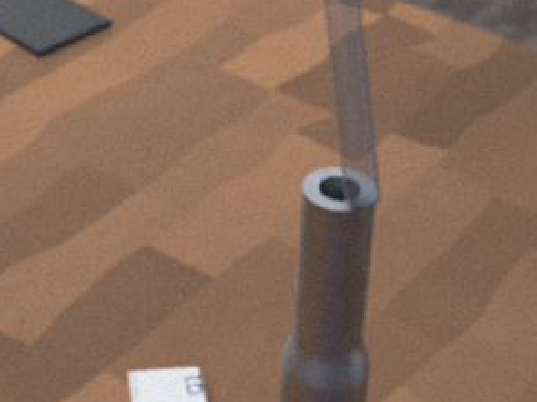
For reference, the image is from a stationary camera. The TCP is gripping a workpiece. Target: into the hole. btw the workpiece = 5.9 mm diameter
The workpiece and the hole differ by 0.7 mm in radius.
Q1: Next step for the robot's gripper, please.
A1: Tilt the workpiece's upper end 11 degrees right and 19 degrees towards the camera, pivoting on its lower end. Move the workpiece 4.0 mm left and 4.8 mm away from the camera. Then guide it straight in.
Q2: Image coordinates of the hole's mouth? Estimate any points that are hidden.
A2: (339, 188)
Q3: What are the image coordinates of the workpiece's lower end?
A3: (363, 202)
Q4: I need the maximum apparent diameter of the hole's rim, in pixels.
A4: 43
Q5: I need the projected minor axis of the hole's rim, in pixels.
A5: 25
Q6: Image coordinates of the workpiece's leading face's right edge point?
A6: (380, 201)
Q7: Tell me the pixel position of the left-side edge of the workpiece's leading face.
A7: (345, 203)
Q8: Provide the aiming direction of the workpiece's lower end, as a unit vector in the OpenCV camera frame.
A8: [0.12, 0.99, 0.10]
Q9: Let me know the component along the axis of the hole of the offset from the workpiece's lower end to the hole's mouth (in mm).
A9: 1.2
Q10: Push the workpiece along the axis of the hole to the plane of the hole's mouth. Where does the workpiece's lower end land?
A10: (362, 208)
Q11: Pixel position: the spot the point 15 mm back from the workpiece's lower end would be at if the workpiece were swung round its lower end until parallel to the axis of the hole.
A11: (370, 126)
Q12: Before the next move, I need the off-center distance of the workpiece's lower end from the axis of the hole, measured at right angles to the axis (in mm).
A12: 6.3
